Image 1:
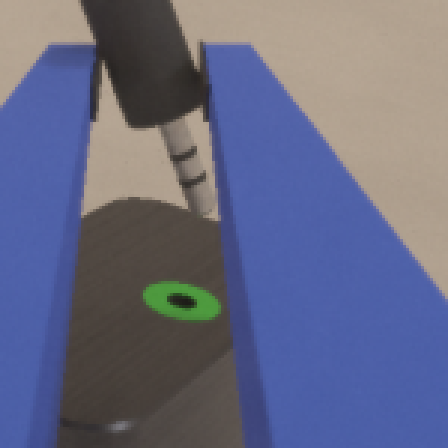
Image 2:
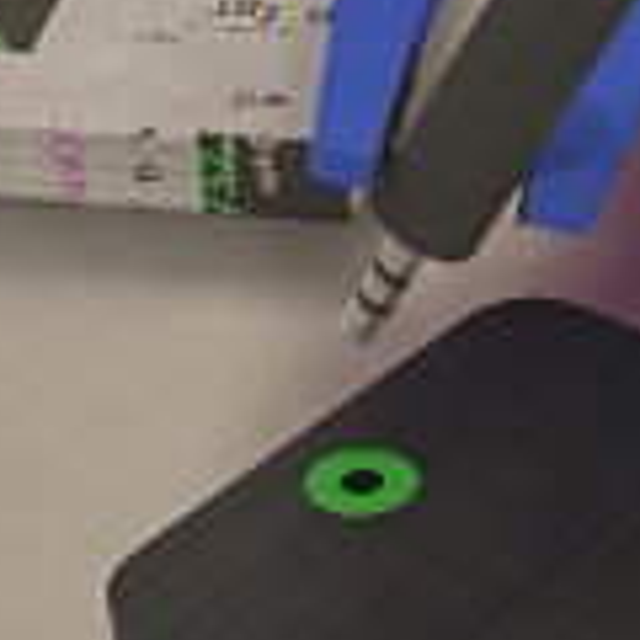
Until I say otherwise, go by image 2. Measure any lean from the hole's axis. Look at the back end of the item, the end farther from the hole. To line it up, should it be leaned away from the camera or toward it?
Away
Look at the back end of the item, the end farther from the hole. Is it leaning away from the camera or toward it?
Toward it
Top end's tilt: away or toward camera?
toward
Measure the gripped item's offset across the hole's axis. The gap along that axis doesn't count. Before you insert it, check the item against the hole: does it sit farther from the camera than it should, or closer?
Farther
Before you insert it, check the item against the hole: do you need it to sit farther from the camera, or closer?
Closer
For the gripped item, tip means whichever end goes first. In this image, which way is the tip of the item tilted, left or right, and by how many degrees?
Left, 29 degrees
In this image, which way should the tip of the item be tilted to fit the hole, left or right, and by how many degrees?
Right, 29 degrees
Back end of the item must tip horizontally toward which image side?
Left
